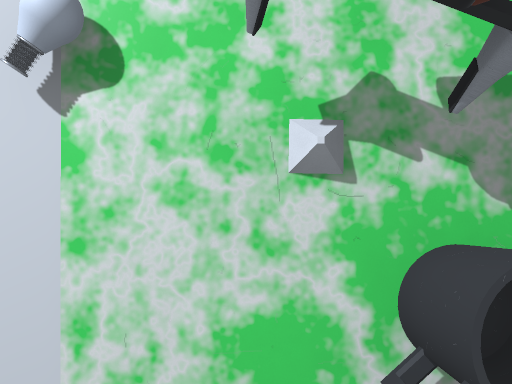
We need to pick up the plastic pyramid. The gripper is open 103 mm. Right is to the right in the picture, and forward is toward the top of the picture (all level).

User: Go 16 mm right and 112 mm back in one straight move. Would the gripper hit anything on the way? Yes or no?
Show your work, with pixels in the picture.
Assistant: Path of the gripper's tip: (352, 68) to (388, 293)
Height above the table: 42 mm to 42 mm
After 67 mm, a finger hits the mug at (480, 250).
Answer: Yes
